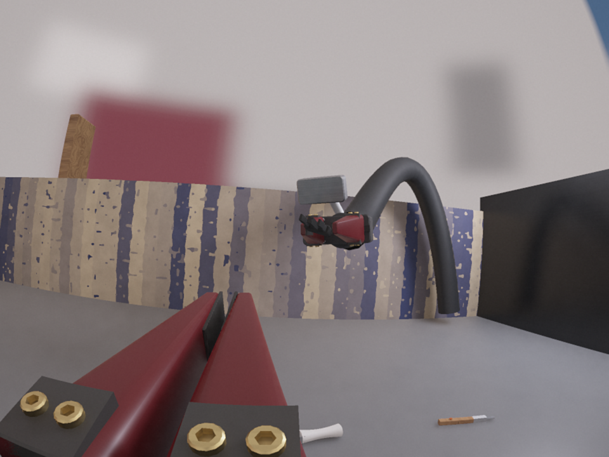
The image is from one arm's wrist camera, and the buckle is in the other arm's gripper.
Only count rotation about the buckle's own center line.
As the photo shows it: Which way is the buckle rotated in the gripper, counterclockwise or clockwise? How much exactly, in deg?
18.0° clockwise
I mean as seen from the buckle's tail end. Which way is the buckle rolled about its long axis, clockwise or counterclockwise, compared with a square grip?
Counterclockwise
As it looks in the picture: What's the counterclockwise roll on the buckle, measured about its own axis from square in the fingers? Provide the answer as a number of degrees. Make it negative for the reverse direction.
-18.0
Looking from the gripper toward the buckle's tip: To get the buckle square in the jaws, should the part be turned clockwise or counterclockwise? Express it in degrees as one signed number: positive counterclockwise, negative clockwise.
-18.0
